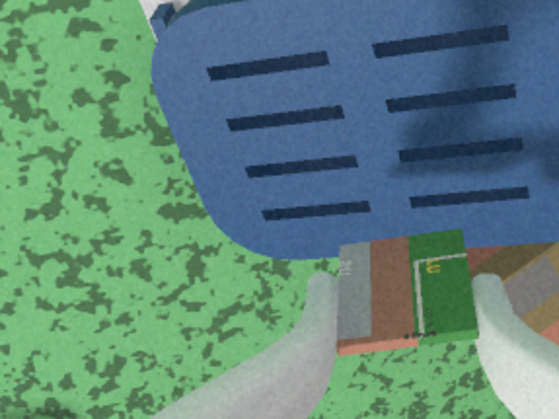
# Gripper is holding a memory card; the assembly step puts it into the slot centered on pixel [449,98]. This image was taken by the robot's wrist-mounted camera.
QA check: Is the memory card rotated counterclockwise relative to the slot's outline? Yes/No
No

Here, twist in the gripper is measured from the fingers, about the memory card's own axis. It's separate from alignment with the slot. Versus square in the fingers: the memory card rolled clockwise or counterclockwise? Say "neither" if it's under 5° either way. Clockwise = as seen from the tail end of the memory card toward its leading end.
Counterclockwise

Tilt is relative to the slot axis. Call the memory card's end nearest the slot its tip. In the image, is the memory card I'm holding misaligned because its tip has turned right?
No

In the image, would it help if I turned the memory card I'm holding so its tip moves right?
Yes

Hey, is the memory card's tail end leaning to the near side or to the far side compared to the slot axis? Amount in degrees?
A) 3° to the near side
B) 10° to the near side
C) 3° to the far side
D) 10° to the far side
B

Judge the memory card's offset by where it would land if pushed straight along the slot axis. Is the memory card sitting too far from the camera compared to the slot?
Yes

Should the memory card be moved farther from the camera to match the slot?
No
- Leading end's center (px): (400, 240)
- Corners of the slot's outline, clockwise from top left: (385, 99), (514, 83), (516, 97), (388, 113)
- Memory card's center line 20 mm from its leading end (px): (404, 301)
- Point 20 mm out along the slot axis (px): (440, 160)
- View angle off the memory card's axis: 32°
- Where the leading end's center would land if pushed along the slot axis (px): (412, 179)
